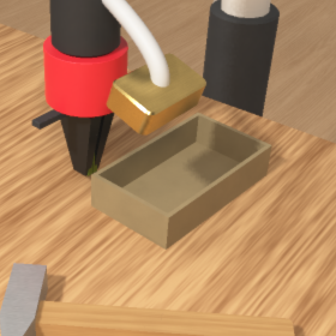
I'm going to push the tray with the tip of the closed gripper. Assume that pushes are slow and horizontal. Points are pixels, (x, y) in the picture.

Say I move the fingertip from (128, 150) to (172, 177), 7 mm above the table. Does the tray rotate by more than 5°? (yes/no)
no
